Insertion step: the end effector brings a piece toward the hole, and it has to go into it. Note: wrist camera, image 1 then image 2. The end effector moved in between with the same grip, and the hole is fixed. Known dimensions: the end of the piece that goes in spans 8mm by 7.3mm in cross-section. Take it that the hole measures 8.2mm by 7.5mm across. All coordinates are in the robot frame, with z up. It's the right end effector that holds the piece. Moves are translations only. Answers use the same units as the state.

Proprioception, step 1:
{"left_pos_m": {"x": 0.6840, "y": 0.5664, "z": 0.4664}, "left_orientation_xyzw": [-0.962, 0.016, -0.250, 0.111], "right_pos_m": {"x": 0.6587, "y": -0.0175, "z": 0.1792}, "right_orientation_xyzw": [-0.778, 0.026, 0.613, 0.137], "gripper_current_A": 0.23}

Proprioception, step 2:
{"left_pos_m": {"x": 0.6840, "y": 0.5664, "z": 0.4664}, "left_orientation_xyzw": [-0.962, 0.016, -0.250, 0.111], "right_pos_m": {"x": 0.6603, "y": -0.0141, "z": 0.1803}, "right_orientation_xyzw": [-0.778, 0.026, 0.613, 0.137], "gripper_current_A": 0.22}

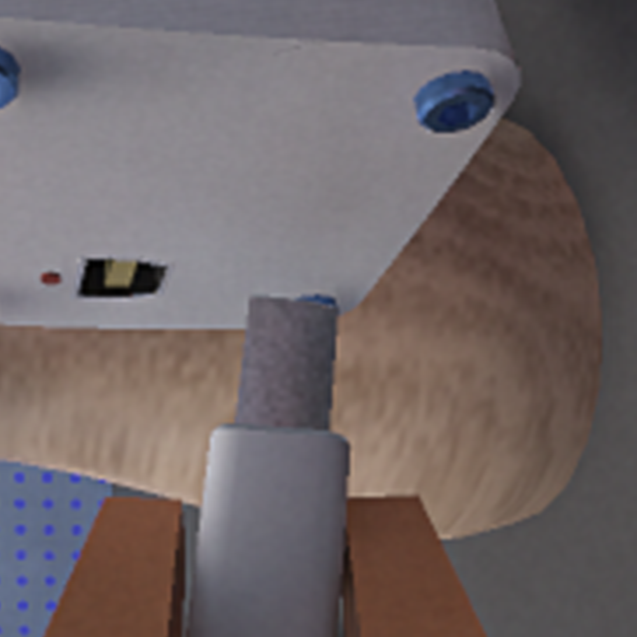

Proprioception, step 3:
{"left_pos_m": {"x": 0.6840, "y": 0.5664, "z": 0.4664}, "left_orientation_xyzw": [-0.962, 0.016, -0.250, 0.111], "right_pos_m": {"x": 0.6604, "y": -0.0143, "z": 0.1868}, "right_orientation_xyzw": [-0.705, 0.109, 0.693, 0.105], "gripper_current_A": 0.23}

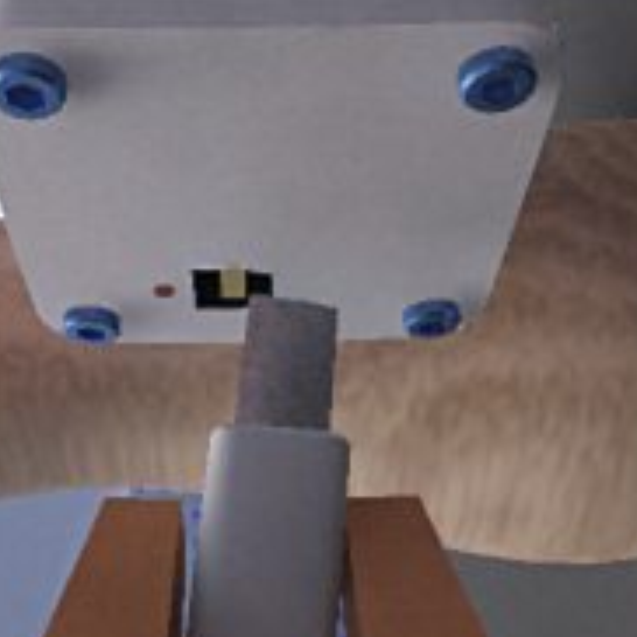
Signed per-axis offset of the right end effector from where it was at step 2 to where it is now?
{"x": 0.0001, "y": -0.0002, "z": 0.0065}
